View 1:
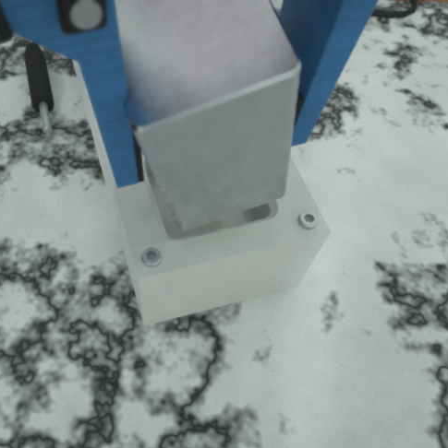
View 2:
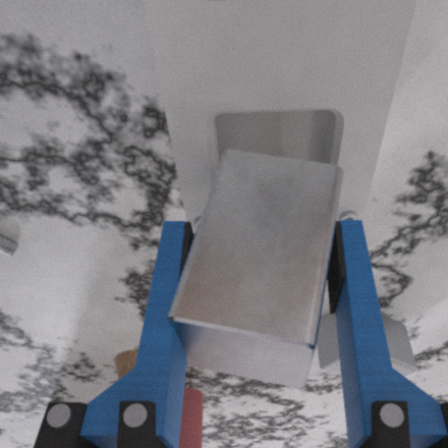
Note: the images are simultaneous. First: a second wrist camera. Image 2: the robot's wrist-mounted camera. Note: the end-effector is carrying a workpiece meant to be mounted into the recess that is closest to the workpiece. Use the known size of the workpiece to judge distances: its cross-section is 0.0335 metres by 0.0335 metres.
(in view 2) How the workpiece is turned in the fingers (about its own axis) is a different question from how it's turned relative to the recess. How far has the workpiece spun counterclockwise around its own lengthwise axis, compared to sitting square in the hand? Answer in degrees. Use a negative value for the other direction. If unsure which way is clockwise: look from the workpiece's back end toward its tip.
0
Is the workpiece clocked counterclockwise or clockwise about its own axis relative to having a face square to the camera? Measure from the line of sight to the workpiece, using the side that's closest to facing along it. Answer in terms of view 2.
Counterclockwise
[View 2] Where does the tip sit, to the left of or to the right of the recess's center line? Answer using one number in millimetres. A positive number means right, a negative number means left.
+1.2
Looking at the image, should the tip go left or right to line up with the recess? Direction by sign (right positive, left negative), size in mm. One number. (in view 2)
-1.2
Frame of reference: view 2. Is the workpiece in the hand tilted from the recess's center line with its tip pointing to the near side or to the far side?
Near side
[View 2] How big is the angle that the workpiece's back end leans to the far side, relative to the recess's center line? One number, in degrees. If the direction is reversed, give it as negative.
+6
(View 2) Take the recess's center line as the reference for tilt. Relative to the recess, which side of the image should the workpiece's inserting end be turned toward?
Left
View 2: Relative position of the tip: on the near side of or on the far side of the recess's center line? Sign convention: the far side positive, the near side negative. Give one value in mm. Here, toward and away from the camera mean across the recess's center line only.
+3.3
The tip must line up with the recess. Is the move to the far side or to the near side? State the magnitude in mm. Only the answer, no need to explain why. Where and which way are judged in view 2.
Near side, 3.3 mm
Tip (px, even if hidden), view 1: (216, 168)
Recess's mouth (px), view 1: (205, 182)
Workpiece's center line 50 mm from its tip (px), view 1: (192, 41)
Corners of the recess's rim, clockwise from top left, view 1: (141, 153), (237, 134), (275, 212), (168, 237)
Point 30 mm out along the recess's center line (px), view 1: (214, 109)
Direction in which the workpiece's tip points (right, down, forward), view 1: [0.19, 0.27, 0.94]
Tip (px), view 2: (281, 195)
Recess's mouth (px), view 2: (274, 166)
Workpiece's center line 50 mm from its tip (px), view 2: (243, 351)
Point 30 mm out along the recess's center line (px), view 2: (281, 239)
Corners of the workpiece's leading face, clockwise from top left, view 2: (225, 148), (342, 165), (328, 234), (232, 218)
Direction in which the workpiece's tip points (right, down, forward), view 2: [0.21, -0.85, 0.48]
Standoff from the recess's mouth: 9.6 mm
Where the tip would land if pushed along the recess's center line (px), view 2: (279, 173)
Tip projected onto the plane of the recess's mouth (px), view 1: (213, 188)
